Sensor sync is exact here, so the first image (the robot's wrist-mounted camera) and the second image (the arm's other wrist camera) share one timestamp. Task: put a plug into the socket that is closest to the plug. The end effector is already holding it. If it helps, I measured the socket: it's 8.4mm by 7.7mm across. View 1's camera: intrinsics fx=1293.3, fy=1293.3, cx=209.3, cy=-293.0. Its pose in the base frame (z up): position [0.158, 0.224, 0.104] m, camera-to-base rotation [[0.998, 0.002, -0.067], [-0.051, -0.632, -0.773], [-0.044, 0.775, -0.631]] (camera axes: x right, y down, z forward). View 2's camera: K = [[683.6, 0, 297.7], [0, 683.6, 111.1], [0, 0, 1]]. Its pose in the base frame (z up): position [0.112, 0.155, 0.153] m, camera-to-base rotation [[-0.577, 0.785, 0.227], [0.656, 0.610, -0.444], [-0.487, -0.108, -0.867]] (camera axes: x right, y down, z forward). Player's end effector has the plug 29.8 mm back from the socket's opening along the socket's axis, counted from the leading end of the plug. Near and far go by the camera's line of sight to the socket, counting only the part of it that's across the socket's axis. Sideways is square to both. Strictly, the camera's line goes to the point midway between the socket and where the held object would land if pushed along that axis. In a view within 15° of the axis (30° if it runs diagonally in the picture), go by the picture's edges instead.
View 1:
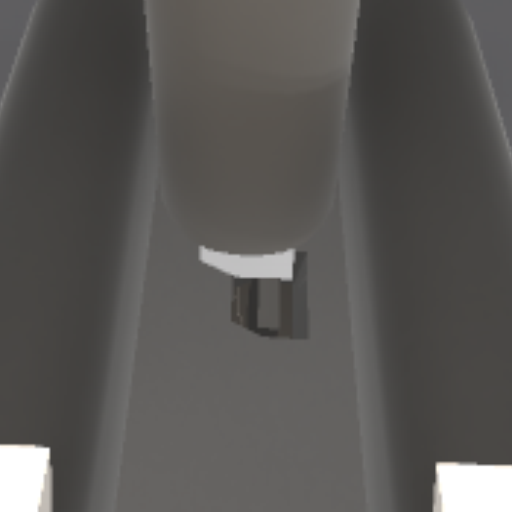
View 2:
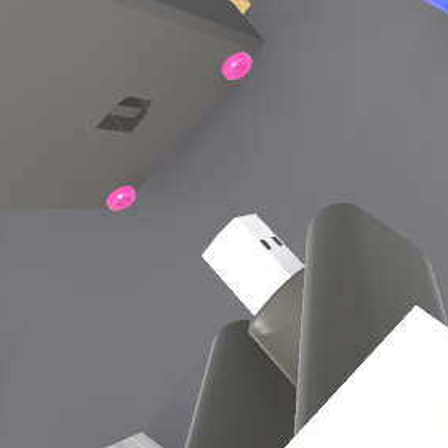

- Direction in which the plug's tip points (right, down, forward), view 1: [0.01, 0.71, 0.71]
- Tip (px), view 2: (230, 232)
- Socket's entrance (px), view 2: (127, 114)
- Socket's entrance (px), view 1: (270, 292)
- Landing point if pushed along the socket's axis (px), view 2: (132, 90)
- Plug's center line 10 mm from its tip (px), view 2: (276, 283)
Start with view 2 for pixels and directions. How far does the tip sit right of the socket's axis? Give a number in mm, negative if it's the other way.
2.9
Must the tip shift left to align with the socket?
Yes
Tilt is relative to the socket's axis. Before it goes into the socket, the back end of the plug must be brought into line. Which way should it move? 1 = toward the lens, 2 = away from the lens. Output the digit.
1
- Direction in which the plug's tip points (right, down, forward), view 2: [-0.68, -0.64, 0.35]
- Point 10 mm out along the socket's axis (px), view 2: (156, 158)
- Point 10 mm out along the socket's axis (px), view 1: (281, 263)
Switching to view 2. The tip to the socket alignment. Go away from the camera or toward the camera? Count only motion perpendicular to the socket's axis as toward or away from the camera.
Away
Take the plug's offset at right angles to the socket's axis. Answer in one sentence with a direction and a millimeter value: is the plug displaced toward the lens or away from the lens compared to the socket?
It is displaced 5.4 mm toward the lens.
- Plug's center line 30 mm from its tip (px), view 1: (250, 35)
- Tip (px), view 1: (246, 228)
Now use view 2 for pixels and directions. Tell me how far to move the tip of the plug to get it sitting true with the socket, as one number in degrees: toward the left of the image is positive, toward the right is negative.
-7.5°
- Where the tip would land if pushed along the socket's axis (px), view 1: (217, 322)
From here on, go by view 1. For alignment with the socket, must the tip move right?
Yes
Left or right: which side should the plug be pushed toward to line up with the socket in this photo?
right
